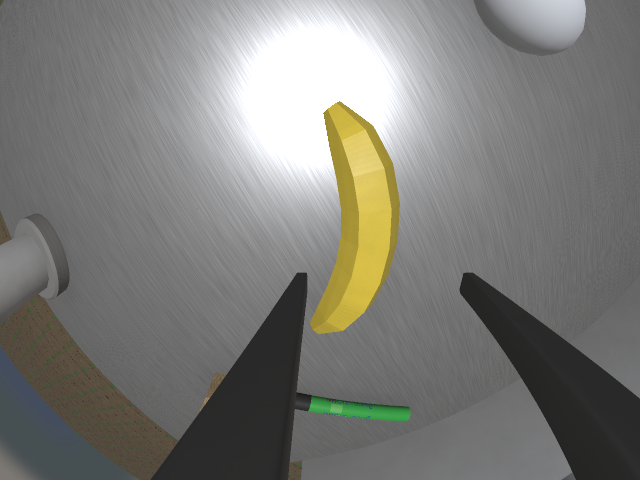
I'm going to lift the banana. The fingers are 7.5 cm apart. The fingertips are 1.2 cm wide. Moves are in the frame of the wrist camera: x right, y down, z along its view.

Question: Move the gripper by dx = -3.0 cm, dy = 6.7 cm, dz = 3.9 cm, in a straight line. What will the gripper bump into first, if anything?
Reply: Nothing

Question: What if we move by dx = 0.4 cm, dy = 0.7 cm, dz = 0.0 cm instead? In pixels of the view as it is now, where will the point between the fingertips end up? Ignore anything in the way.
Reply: [397, 296]

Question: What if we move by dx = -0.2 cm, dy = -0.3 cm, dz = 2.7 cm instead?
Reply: [374, 270]

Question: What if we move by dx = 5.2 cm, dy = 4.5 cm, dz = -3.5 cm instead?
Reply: [513, 387]

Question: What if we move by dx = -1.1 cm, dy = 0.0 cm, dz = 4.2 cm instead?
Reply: [353, 272]
